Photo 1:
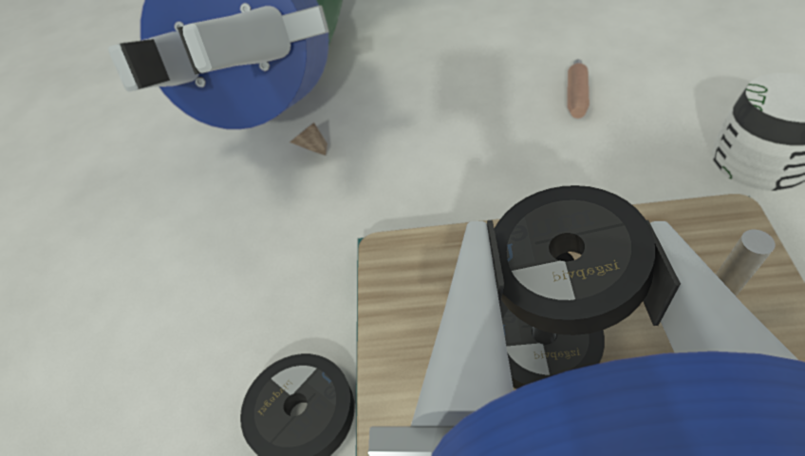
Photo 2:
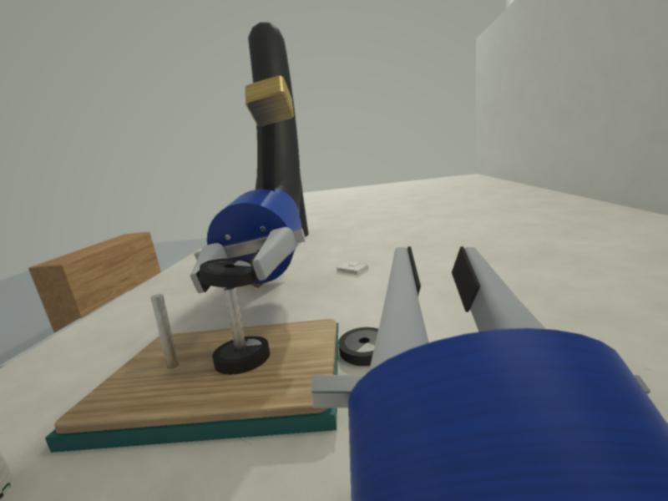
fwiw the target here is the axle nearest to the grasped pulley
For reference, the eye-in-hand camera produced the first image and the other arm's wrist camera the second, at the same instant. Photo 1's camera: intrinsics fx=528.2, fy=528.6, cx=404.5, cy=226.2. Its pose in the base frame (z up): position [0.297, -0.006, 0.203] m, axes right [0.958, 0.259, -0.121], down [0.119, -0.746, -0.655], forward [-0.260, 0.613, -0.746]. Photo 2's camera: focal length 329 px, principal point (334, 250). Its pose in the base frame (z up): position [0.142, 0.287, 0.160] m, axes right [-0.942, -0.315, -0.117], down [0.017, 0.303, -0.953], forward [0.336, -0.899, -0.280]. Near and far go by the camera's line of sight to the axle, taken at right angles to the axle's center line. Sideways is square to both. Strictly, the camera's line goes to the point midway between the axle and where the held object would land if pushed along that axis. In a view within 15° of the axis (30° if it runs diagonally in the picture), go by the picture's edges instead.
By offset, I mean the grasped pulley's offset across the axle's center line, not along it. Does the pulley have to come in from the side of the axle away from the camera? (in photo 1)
No
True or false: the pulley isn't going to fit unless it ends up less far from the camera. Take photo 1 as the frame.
False
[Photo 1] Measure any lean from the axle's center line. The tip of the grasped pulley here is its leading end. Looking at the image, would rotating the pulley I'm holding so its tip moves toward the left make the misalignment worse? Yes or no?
No
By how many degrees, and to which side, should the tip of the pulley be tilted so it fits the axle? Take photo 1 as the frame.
12° to the left
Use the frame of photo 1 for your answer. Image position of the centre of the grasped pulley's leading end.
(569, 265)
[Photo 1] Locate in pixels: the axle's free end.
(560, 261)
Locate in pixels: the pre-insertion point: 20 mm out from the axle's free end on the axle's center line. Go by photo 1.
(568, 222)
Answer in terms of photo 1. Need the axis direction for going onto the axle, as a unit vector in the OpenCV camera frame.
[0.12, 0.59, 0.80]
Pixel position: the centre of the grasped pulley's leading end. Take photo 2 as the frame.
(229, 277)
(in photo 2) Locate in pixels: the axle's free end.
(229, 288)
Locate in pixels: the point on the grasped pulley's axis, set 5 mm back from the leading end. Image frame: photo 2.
(229, 271)
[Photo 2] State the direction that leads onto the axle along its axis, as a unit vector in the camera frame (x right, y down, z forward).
[0.11, 0.97, 0.20]
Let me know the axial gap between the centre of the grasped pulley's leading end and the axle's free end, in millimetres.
6.7 mm
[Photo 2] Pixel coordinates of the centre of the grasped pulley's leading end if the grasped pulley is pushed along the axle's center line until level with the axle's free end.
(231, 286)
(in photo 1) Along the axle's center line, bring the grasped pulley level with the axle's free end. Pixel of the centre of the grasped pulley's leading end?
(566, 277)
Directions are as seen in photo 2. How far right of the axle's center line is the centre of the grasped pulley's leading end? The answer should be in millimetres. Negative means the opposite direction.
1.5
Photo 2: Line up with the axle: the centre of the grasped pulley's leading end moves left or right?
Left
